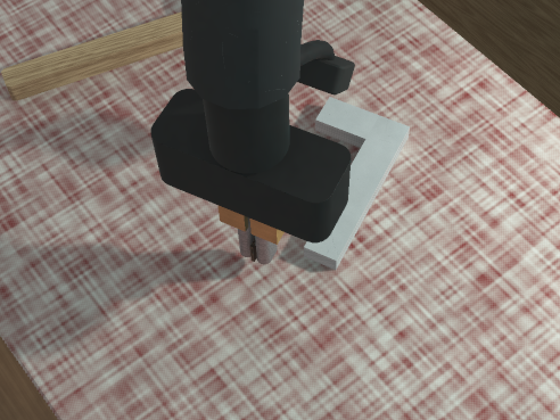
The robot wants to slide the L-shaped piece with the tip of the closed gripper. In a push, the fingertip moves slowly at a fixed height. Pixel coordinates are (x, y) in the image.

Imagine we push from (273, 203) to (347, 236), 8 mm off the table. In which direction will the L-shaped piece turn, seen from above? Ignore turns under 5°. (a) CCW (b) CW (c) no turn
a
